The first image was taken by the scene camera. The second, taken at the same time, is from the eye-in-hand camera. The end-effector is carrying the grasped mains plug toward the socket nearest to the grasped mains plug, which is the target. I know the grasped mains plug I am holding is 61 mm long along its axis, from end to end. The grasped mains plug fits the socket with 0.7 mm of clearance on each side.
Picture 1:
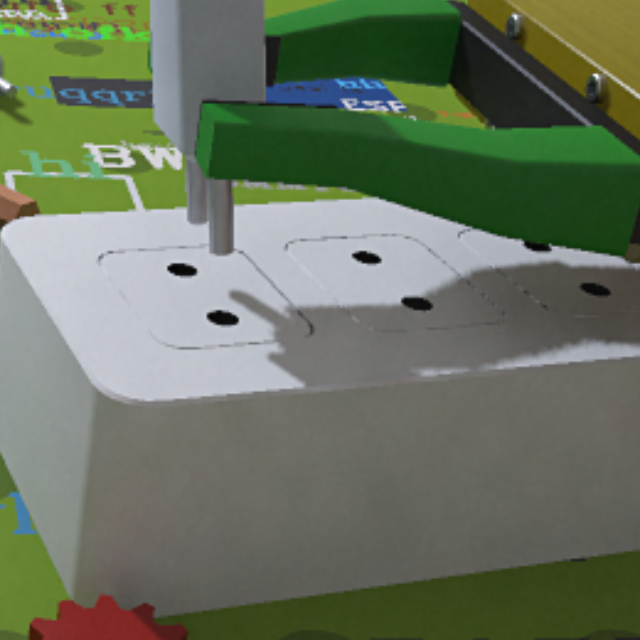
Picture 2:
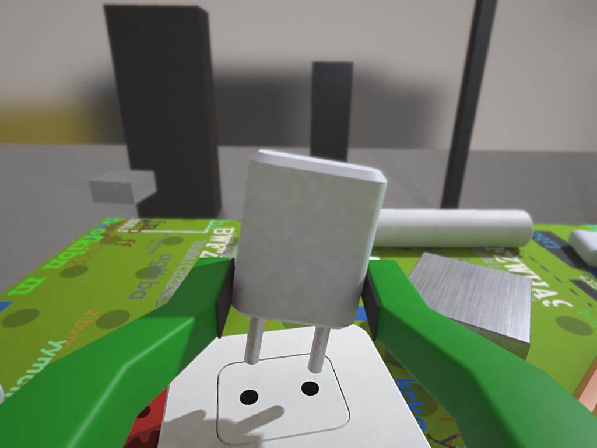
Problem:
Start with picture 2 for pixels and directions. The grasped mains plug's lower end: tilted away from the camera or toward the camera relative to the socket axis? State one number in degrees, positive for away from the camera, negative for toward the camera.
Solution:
-7
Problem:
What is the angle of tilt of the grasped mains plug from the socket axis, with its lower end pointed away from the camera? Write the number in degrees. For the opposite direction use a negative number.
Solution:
-7
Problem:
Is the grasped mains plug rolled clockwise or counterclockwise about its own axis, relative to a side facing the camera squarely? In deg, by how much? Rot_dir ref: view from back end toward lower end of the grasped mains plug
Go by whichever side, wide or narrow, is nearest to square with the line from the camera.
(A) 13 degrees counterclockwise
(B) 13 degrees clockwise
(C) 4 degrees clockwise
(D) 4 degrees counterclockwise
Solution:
D
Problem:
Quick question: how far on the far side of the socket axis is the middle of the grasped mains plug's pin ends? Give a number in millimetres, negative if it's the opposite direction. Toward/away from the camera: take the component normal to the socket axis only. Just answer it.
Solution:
-0.3
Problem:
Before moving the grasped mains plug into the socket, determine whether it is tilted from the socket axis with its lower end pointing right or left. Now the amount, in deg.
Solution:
left, 9 degrees
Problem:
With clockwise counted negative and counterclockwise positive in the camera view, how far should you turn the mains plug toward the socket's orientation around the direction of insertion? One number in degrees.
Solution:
+11°
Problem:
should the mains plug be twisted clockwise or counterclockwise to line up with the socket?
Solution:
counterclockwise
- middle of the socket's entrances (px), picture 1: (202, 293)
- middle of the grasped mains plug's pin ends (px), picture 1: (209, 237)
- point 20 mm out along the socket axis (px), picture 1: (216, 193)
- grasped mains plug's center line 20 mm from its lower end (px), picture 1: (207, 129)
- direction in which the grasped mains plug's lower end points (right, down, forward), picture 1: [0.06, 0.96, 0.27]
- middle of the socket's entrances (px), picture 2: (280, 392)
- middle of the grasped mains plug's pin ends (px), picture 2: (282, 365)
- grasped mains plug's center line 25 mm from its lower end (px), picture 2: (296, 289)
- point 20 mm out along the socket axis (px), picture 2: (279, 340)
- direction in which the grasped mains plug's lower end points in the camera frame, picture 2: [-0.16, 0.95, 0.26]
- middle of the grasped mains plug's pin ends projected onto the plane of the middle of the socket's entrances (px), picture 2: (283, 393)
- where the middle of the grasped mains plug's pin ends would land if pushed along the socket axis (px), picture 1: (202, 291)
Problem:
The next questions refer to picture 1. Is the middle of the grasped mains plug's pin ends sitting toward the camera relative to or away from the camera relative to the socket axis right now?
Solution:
away
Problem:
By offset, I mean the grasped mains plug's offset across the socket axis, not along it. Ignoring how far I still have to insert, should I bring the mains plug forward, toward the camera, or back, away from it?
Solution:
I should bring it forward.
